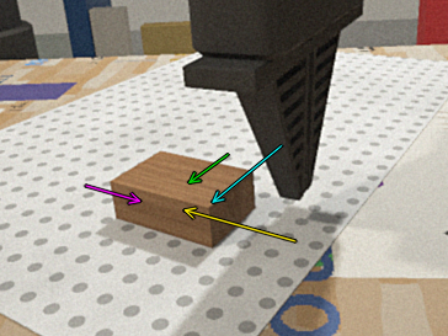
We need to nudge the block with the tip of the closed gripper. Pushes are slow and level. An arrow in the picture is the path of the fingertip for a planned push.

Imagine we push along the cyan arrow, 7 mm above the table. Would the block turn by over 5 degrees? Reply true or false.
true
